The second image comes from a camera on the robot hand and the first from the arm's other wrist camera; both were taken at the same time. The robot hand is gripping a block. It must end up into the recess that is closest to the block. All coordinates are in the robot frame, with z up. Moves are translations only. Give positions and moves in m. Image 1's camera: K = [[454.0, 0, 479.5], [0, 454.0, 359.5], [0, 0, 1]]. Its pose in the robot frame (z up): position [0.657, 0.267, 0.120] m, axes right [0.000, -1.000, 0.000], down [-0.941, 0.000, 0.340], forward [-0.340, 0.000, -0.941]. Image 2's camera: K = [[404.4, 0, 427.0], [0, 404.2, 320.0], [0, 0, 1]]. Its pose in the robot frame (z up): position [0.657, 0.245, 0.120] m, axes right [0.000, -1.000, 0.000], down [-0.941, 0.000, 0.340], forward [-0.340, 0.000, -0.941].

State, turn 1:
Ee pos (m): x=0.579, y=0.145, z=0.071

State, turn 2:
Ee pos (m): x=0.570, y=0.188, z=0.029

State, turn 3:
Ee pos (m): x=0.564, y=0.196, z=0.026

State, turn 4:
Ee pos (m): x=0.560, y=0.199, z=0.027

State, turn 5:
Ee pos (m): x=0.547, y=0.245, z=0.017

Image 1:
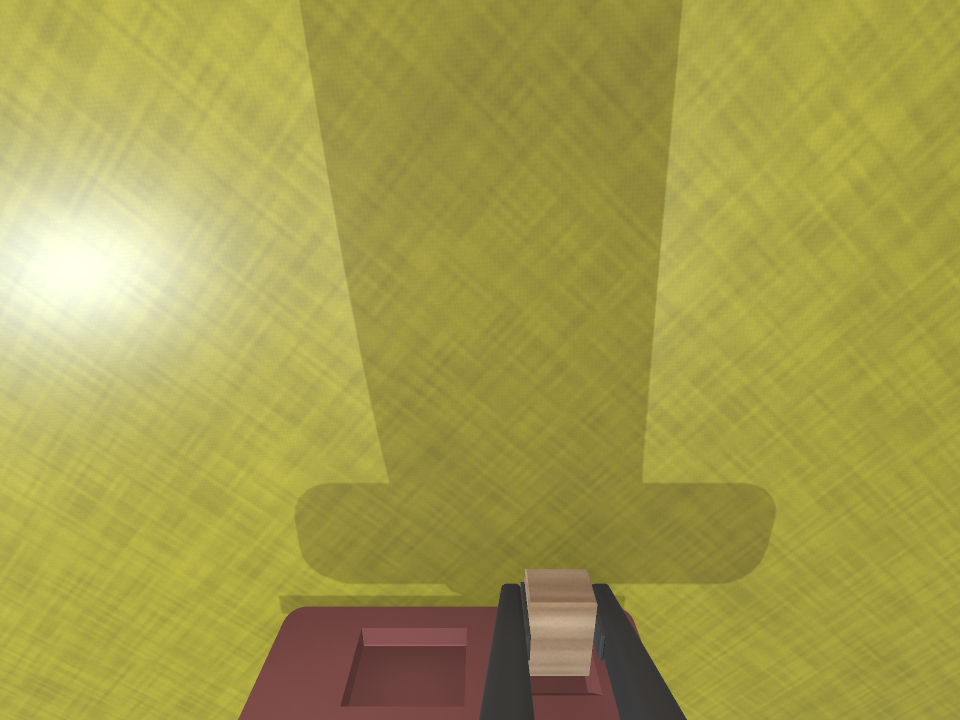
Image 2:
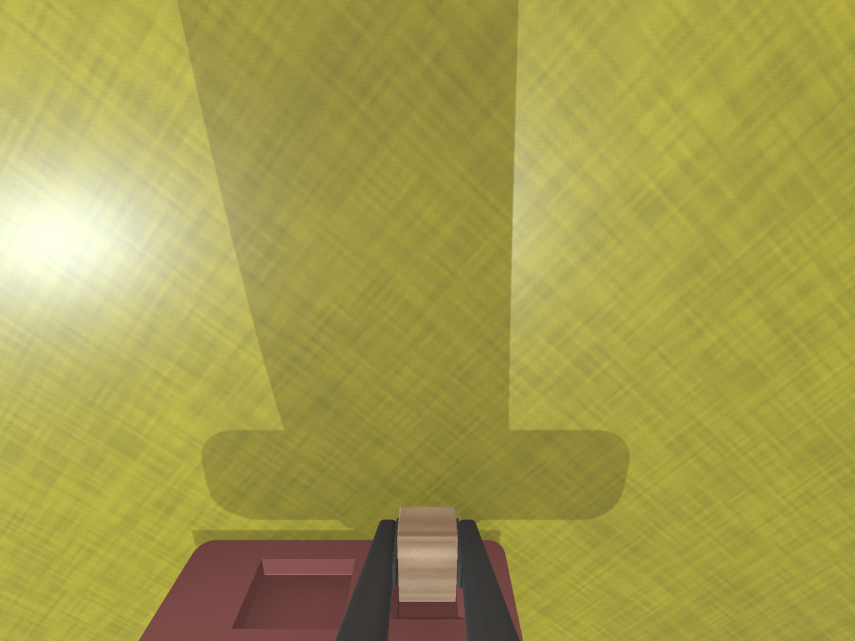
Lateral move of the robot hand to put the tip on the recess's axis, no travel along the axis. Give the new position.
x=0.547, y=0.245, z=0.017
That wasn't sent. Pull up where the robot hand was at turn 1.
x=0.579, y=0.145, z=0.071
